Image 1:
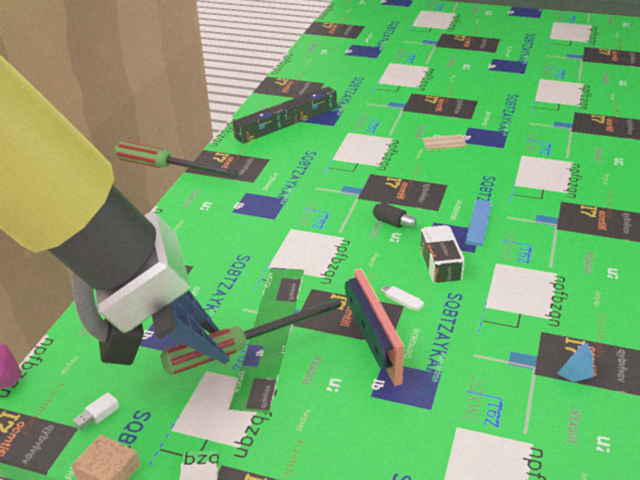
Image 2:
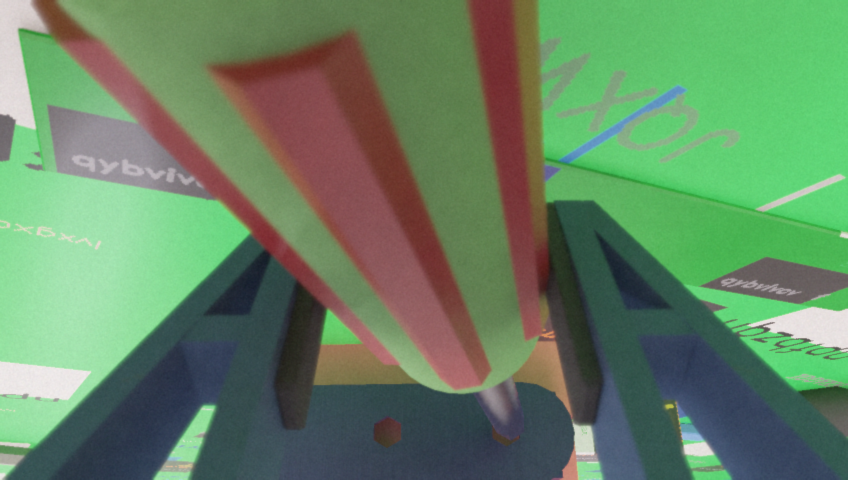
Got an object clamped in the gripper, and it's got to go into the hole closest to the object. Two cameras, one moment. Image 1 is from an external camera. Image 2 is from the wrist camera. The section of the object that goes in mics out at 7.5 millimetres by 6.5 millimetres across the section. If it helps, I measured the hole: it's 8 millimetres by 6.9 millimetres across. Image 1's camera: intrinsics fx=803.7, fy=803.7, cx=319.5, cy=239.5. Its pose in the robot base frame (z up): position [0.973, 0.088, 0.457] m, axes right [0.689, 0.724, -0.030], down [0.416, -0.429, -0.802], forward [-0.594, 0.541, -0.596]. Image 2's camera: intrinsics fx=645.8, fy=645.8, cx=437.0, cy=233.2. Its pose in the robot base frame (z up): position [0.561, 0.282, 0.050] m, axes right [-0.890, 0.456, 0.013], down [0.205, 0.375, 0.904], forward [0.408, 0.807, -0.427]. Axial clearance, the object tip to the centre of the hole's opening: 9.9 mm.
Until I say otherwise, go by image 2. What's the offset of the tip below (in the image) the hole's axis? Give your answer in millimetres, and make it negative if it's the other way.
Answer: 0.2
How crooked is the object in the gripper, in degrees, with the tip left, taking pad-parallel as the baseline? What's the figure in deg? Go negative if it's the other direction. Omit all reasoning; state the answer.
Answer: -9
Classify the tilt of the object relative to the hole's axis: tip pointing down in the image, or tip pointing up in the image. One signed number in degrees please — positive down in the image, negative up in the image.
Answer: 0
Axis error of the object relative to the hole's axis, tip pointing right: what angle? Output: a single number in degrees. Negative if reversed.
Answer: 9
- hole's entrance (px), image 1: (351, 300)
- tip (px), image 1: (339, 302)
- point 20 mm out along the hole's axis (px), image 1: (327, 305)
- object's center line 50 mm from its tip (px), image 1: (283, 322)
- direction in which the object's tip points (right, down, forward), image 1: [0.90, -0.28, 0.34]
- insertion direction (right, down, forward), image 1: [0.96, -0.19, 0.21]
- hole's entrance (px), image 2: (506, 430)
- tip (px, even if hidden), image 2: (510, 424)
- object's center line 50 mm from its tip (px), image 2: (490, 379)
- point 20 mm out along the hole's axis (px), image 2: (514, 416)
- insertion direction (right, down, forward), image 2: [0.00, 0.43, 0.90]
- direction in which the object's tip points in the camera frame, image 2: [0.17, 0.42, 0.89]
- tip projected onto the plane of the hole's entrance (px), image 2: (506, 430)
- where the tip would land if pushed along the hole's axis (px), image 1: (351, 300)
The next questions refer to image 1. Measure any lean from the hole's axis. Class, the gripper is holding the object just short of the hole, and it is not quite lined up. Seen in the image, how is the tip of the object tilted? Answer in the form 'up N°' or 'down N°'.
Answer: up 6°
